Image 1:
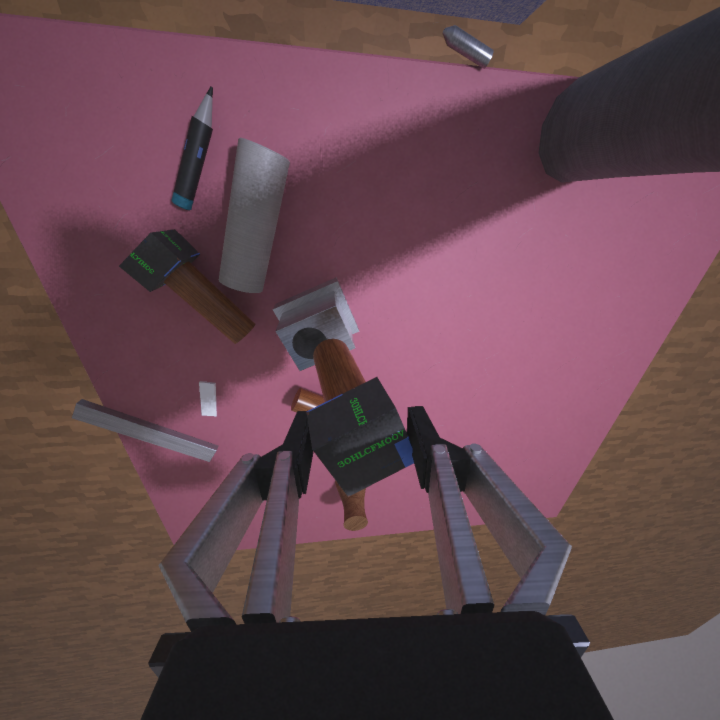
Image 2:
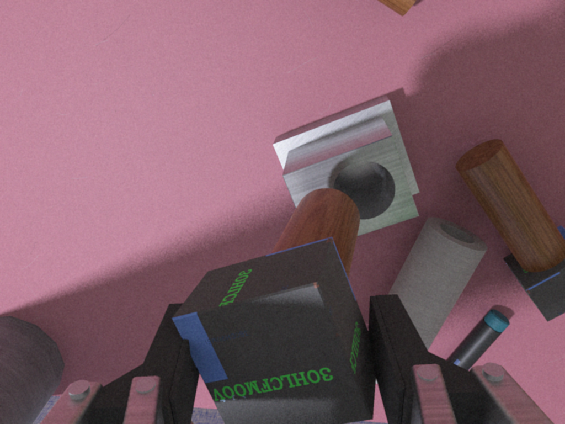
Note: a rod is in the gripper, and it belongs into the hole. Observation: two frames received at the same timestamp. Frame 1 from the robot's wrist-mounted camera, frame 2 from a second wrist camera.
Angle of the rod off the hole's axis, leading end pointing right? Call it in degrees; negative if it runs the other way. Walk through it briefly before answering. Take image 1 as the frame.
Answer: Leading end at [331, 355]
50 mm back along its center line: [344, 390]
If it were straight, that would be at [333, 390]
The difference has a component of 11.1 px right
At about 1.54 px/mm, that's 11.1 / 1.54 = 7.2 mm
Its back end leans asin(7.2 / 50) = 8° that way, so its leading end points left
=> -8
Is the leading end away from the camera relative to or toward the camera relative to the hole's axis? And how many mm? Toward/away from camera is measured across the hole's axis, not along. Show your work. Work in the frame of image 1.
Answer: Image 1: leading end at [331, 355], hole at [309, 343]
Image 2: leading end at [327, 218], hole at [363, 190]
Let g be the gap along the axis, d the offset away from image 1's camera, and s the offset to the right in image 1
s ≈ 18.3 mm
In image 1 it looks 7.7 mm out along the axis: 0.43 g + 0.9 d - 0.08 s = 7.7
In image 2 it looks 8.6 mm out along the axis: 0.33 g - 0.89 d - 0.32 s = 8.6
Solving: g = 31.1 mm, d = -4.7 mm
=> Toward, 4.7 mm
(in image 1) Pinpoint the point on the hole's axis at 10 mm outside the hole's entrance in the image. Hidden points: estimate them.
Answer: [309, 348]
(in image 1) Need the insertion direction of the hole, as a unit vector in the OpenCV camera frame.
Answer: [-0.12, -0.48, 0.87]
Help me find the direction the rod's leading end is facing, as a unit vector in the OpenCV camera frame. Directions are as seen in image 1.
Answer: [-0.26, -0.47, 0.84]
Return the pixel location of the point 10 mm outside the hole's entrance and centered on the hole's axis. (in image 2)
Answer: [365, 197]
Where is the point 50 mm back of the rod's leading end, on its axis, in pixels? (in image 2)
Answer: [308, 269]
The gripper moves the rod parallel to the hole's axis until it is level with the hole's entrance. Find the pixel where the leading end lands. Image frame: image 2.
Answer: [326, 195]
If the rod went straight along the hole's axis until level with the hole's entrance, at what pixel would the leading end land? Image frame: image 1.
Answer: [330, 339]
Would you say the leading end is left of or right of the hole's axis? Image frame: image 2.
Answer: Left
